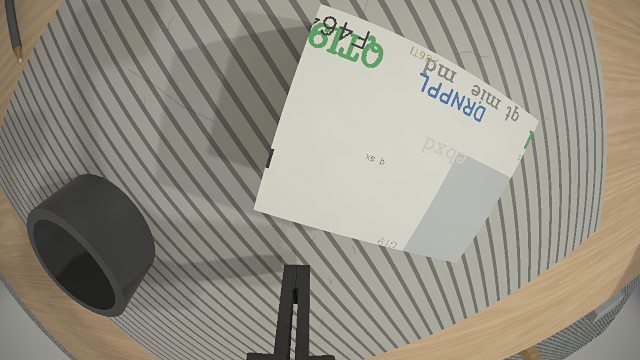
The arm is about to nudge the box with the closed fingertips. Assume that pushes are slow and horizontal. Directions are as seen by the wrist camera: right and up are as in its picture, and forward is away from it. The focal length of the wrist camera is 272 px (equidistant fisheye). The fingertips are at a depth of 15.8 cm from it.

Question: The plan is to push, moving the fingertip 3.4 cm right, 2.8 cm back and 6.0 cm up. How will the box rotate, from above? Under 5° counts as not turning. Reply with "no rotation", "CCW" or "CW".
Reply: no rotation

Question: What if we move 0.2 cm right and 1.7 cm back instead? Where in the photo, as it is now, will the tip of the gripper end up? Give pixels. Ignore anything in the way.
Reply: (299, 282)

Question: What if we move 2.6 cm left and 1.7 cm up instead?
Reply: (254, 243)
